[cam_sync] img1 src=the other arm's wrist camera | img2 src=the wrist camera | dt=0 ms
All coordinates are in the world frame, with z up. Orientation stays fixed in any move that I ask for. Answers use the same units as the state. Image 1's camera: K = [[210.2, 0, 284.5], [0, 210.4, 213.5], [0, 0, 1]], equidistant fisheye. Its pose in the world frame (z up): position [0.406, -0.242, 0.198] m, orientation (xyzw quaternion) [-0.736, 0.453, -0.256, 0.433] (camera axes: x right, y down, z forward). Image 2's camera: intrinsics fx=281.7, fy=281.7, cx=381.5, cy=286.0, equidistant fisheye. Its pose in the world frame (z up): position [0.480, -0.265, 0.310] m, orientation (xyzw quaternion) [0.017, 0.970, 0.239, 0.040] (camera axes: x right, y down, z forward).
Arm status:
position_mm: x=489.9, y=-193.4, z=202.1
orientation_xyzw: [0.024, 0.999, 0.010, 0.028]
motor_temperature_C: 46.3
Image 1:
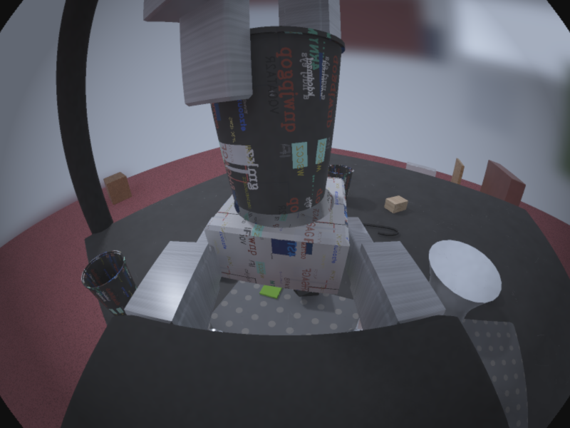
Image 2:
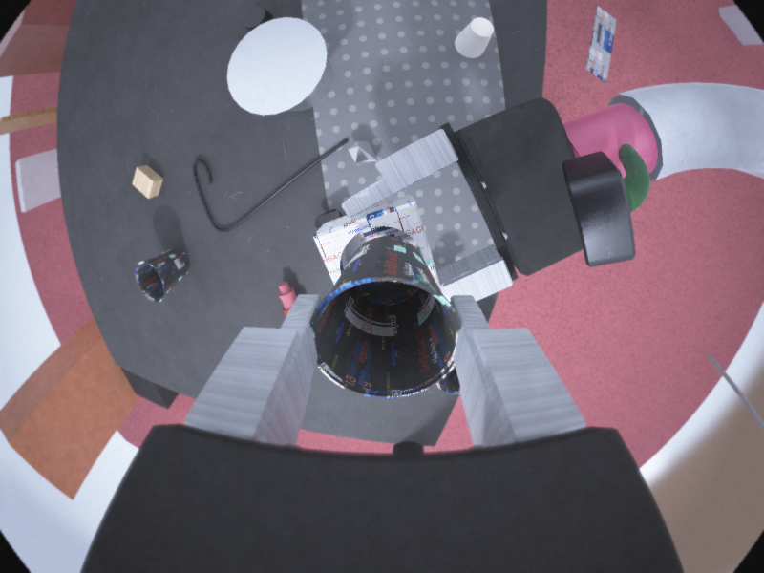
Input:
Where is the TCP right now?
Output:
x=489.9, y=-193.4, z=202.1
